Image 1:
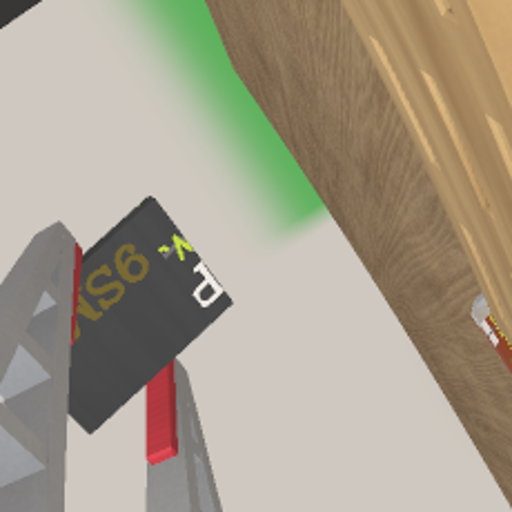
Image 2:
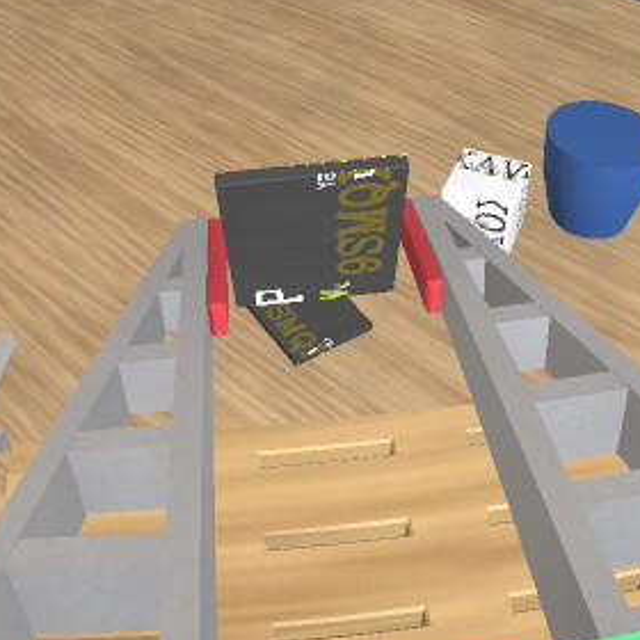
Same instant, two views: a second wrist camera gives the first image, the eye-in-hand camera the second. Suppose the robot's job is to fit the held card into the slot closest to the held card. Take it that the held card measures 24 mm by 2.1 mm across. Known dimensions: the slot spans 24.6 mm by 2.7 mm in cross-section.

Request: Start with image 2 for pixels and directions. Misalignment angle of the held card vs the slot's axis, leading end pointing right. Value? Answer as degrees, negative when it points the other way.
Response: -0.3
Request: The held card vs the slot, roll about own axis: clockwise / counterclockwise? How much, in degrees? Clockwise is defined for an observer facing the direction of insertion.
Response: 0.0°
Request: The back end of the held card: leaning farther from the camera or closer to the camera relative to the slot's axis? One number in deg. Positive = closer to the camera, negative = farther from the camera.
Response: 17.2
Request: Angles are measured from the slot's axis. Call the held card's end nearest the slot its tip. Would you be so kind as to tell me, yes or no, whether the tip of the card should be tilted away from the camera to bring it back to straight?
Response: No
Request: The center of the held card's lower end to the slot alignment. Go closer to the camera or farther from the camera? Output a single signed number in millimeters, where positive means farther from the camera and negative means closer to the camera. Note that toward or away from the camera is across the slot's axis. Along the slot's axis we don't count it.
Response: 0
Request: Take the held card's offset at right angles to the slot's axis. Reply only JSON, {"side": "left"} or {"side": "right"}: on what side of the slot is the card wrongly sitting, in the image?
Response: {"side": "left"}
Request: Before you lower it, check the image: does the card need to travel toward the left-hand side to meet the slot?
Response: No
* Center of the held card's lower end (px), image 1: (193, 250)
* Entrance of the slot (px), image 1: (407, 105)
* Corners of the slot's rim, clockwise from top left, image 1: (371, 39), (379, 44), (439, 167), (431, 161)
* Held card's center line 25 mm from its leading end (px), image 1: (76, 357)
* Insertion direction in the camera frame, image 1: [0.83, -0.54, -0.13]
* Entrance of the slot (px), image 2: (326, 453)
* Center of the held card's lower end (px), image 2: (314, 294)
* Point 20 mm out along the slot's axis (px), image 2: (325, 384)
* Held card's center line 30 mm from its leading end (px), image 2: (311, 178)
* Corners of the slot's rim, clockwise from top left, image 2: (259, 453), (390, 440), (393, 452), (260, 465)
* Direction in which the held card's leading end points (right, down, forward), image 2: [0.04, 0.54, 0.84]
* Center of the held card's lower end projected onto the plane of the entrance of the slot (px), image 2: (318, 451)
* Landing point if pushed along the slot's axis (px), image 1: (409, 111)
